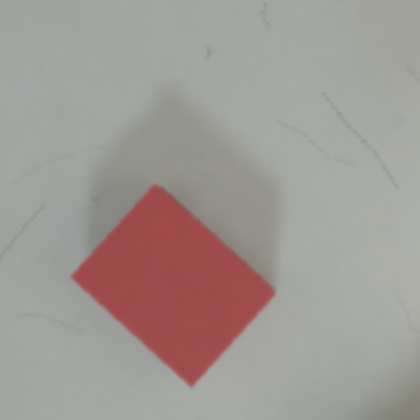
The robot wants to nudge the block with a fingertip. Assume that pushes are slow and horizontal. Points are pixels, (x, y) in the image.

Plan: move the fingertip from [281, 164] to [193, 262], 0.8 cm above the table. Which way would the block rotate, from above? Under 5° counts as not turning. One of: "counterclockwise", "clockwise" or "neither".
neither
